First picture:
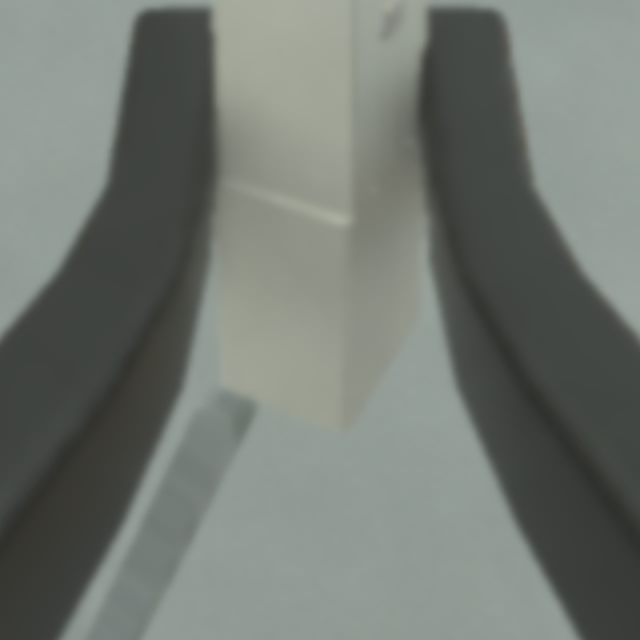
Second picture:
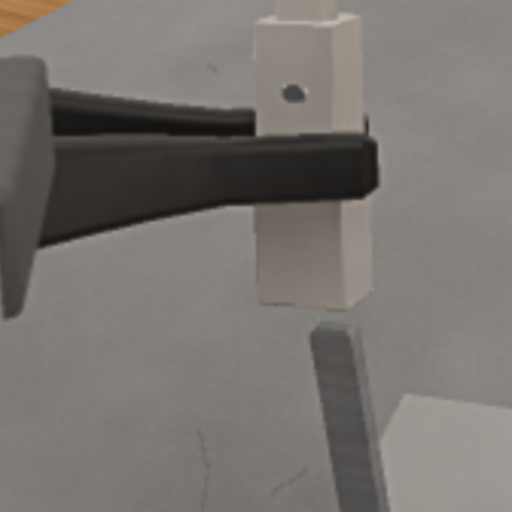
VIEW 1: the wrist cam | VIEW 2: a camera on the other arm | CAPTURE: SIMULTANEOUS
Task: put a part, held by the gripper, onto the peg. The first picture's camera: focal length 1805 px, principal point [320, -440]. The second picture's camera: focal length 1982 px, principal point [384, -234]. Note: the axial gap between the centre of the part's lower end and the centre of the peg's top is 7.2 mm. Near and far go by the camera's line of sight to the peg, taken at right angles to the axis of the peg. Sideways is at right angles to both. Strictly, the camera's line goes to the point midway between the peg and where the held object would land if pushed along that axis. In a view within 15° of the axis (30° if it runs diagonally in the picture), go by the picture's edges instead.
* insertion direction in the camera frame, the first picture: [-0.33, 0.84, 0.43]
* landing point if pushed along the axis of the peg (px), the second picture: [323, 345]
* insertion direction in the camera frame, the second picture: [0.13, 0.92, 0.36]
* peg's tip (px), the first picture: [238, 387]
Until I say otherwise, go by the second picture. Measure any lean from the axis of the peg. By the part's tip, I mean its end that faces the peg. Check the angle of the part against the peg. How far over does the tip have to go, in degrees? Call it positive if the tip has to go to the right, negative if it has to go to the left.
+8.0°
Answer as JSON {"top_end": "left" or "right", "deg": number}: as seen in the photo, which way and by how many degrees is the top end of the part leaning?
{"top_end": "right", "deg": 8.0}
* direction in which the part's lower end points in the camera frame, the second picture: [0.03, 1.00, 0.02]
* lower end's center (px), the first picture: [323, 349]
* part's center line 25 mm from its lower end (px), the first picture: [323, 14]
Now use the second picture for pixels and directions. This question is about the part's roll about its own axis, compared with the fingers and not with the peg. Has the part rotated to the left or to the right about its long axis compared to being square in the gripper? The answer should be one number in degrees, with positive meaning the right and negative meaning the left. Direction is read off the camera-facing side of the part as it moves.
-26.6
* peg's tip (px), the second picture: [333, 325]
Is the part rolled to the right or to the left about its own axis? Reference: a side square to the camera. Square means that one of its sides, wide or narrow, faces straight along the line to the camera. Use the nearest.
left
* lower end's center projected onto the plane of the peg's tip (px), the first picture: [286, 420]
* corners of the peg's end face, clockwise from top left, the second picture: [319, 320], [351, 324], [347, 331], [315, 327]
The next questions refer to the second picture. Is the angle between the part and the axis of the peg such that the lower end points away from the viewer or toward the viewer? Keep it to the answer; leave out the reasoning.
toward
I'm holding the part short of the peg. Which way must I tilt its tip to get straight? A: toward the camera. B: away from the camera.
B
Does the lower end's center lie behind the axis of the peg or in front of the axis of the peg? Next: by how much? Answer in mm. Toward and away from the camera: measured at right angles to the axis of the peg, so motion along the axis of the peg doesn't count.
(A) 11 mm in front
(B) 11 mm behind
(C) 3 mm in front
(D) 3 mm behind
C
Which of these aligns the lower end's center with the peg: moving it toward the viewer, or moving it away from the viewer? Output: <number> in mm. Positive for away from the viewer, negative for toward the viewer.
+3
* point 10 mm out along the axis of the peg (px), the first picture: [287, 287]
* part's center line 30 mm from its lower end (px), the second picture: [308, 55]
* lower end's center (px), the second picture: [315, 297]
